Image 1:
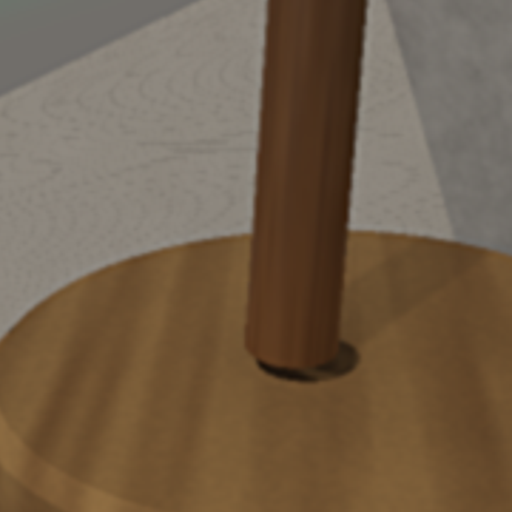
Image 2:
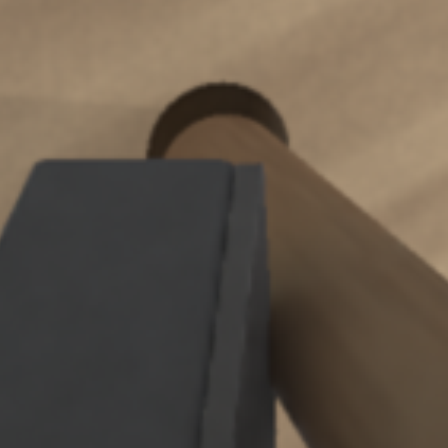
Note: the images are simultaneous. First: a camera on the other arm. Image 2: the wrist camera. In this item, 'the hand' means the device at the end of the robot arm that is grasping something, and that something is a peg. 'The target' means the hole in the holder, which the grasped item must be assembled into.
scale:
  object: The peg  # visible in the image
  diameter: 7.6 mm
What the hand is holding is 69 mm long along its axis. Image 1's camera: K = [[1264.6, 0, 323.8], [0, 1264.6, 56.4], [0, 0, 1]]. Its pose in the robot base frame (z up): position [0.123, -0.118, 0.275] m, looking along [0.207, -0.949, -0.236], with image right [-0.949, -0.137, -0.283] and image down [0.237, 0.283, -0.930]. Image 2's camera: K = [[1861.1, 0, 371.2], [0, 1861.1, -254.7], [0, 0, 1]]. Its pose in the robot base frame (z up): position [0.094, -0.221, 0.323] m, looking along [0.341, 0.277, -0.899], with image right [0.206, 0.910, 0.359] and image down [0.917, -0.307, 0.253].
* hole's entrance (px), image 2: [218, 153]

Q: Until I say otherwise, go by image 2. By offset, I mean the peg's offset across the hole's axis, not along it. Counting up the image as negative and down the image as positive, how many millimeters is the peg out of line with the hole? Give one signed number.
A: +1.4 mm

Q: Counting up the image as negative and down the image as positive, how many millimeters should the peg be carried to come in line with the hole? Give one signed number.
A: -1.4 mm
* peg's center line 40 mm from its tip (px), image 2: [374, 355]
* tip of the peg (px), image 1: [291, 345]
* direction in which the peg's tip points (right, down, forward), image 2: [-0.21, 0.07, 0.97]
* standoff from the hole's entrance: 0.0009 m
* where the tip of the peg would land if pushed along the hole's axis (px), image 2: [222, 178]
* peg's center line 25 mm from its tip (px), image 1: [314, 43]
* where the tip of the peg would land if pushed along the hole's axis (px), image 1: [291, 355]
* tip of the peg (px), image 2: [224, 181]
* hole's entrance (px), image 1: [308, 357]

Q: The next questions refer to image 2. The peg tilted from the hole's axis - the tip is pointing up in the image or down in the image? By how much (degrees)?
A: down, 5 degrees

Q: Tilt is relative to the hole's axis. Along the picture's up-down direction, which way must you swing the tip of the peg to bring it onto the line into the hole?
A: Upward
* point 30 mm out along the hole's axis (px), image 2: [321, 312]

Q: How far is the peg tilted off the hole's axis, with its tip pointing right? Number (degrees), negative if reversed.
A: +1

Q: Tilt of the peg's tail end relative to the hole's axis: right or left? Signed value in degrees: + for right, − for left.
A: -1
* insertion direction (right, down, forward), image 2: [-0.23, -0.01, 0.97]
